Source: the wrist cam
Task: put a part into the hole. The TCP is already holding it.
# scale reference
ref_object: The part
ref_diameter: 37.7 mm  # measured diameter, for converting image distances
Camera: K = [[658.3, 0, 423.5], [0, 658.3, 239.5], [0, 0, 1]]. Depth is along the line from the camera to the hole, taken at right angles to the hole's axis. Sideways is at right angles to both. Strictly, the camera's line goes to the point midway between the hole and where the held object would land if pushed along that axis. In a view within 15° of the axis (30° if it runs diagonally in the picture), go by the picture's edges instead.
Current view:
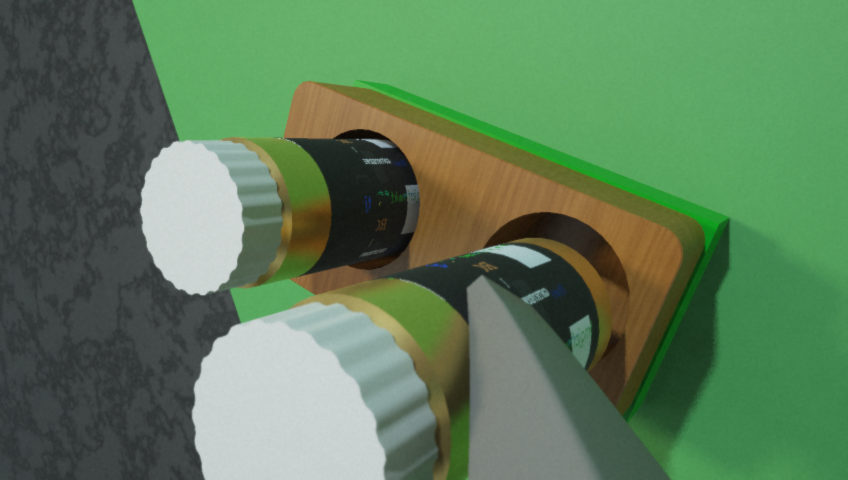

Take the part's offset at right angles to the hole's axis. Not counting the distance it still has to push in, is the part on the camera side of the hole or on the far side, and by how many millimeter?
On the camera side, 0.9 mm.

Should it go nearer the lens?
No
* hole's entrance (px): (546, 293)
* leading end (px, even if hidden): (540, 310)
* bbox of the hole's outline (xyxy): [473, 212, 629, 373]
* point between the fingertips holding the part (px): (423, 358)
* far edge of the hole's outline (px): (484, 326)
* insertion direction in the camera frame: [0.53, -0.12, 0.84]
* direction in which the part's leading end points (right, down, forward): [0.53, -0.11, 0.84]
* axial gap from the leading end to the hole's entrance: 10.1 mm
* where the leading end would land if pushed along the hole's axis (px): (554, 302)
